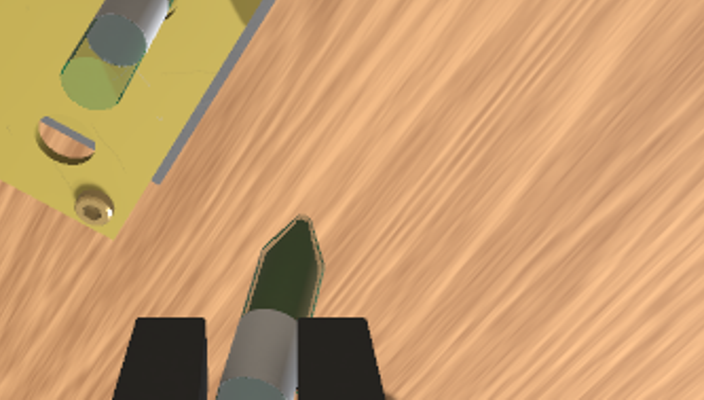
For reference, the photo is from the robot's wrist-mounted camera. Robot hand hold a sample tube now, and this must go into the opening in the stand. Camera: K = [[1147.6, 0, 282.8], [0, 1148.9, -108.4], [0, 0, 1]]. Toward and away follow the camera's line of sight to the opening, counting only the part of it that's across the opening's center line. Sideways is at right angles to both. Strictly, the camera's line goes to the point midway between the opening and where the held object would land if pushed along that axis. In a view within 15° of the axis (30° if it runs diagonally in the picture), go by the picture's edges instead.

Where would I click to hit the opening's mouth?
(64,139)

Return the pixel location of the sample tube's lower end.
(303,220)

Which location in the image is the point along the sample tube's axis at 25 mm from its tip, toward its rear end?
(261,374)

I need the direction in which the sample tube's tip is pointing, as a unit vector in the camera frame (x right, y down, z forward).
[0.21, -0.46, 0.86]

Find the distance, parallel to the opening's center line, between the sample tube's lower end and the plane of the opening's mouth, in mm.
18.6 mm

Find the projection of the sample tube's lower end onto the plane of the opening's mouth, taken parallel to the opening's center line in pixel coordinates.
(327,131)

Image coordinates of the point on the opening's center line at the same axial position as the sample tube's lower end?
(16,223)

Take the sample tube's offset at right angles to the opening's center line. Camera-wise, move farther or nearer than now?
Farther

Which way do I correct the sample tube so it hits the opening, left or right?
left

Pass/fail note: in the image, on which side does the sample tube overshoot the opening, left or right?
Right

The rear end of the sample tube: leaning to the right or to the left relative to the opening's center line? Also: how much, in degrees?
Left, 0.2 degrees
